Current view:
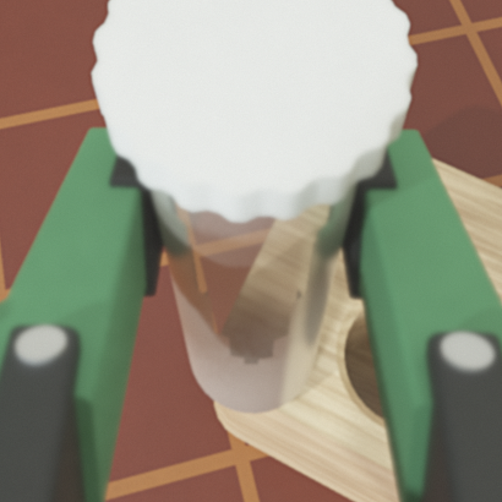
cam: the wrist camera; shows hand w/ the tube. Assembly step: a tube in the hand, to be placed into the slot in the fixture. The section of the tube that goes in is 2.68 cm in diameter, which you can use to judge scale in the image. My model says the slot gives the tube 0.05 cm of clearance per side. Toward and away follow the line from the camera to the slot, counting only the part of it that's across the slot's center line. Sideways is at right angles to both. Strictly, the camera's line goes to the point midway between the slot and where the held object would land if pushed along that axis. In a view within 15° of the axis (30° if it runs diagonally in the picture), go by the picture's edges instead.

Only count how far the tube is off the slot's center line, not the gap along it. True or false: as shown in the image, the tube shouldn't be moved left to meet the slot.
True

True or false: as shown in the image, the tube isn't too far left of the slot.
False

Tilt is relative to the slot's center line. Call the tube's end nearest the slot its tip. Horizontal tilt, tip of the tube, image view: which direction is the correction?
Left

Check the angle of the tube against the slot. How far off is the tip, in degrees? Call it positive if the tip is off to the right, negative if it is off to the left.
+4°

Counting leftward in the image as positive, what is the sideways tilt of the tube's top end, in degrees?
4°
